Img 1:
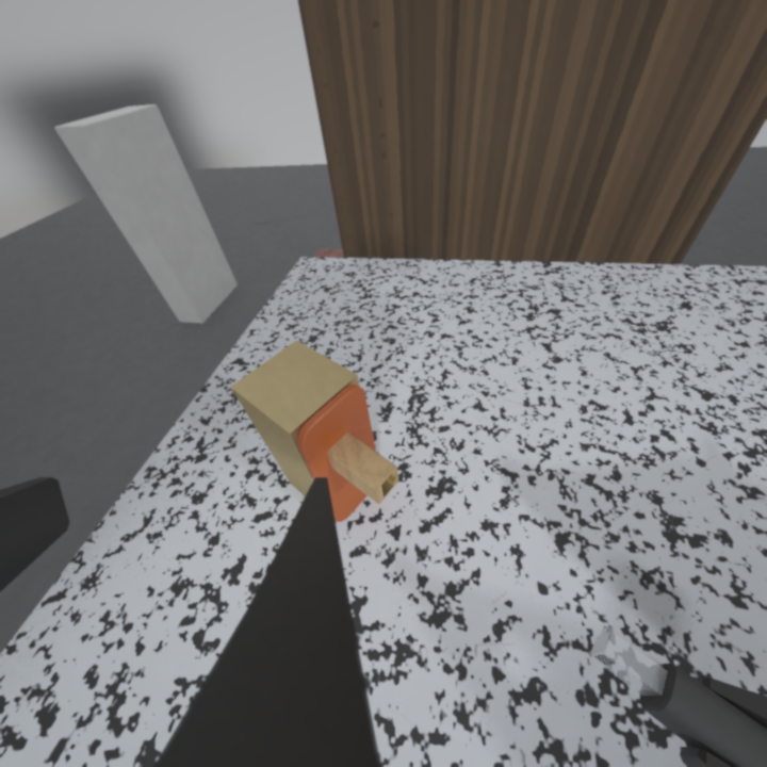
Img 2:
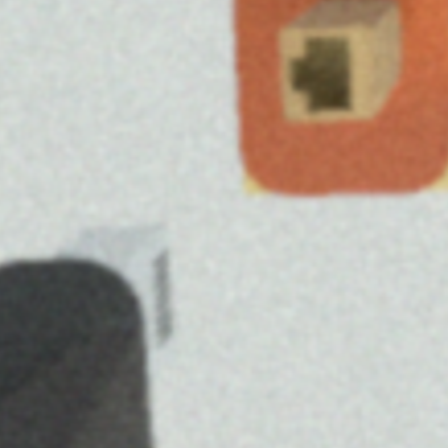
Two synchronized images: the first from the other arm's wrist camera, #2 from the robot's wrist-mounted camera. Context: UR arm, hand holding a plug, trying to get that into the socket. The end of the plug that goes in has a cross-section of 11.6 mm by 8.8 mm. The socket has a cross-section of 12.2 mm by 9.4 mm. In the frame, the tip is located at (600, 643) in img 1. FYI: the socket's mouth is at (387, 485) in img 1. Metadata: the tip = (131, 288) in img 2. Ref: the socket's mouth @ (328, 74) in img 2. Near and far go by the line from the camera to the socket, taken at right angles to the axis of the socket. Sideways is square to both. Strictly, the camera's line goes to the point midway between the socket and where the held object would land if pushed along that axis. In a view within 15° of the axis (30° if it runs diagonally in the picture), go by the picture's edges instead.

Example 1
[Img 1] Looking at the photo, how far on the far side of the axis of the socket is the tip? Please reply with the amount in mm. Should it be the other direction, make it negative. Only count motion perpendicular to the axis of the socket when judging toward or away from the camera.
0
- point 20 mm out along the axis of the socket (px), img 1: (425, 513)
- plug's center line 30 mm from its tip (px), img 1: (719, 732)
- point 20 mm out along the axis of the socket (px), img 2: (300, 105)
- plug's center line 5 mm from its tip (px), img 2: (110, 312)
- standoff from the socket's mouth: 86 mm
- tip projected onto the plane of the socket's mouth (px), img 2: (328, 73)
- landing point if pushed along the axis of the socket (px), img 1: (387, 486)
